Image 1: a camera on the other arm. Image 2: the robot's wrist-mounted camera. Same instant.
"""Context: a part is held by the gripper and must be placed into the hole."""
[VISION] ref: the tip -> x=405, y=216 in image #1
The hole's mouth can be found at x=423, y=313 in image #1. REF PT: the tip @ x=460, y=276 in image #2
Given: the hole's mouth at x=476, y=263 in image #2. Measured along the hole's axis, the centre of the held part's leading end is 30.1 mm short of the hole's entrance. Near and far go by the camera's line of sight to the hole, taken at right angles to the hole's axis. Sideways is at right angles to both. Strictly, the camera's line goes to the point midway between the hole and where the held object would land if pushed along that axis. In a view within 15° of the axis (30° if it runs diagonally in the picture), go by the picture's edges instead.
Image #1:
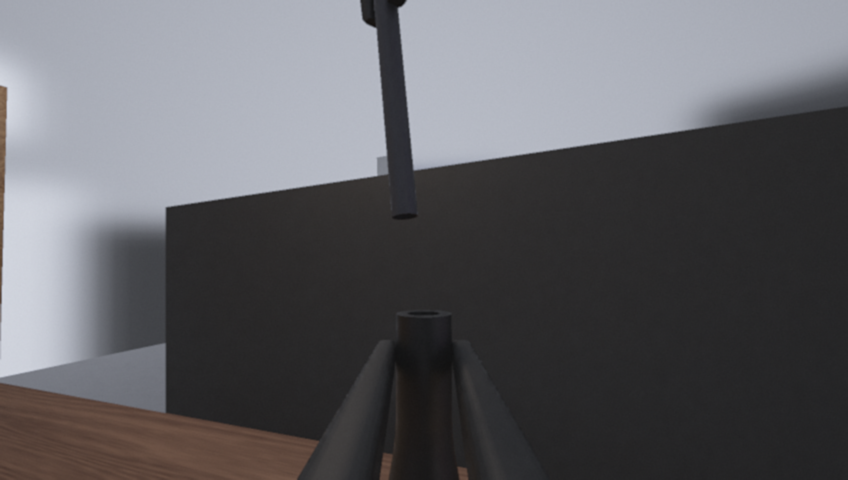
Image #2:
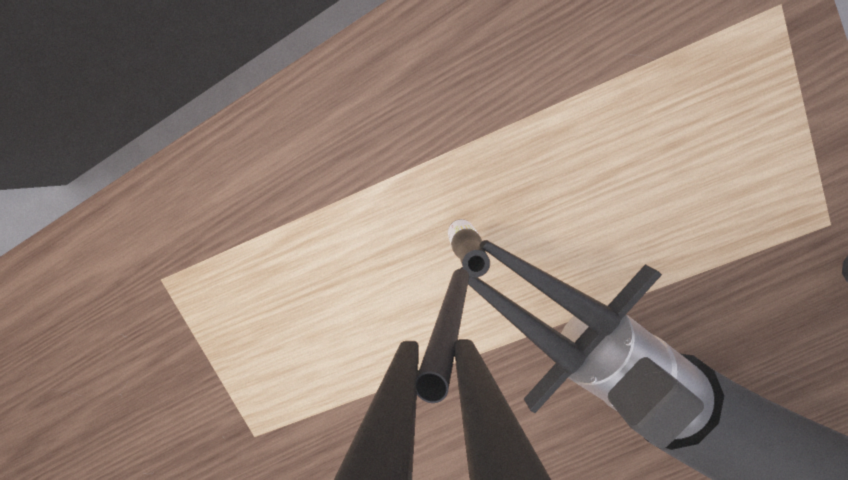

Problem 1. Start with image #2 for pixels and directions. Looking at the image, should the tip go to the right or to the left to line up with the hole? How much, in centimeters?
Right, 1.03 cm

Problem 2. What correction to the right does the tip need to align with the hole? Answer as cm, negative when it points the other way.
1.03

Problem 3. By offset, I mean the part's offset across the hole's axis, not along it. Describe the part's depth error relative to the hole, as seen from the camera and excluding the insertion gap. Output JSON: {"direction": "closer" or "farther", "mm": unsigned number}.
{"direction": "closer", "mm": 4.9}

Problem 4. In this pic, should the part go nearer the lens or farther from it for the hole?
Farther

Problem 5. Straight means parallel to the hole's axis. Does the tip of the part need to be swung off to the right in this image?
No.
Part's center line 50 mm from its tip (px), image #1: x=392, y=78
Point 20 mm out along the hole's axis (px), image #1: x=423, y=246
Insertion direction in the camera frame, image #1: [0.00, 1.00, -0.06]
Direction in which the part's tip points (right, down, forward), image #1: [0.10, 0.98, -0.18]
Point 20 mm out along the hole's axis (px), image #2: x=480, y=273
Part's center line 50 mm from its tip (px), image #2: x=450, y=314
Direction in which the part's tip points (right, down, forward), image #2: [0.17, -0.19, 0.97]
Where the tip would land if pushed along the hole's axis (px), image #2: x=456, y=262
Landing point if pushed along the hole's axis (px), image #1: x=404, y=309

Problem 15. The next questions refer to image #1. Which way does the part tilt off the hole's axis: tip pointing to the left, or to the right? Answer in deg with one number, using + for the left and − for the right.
-5

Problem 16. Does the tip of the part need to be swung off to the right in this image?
No.
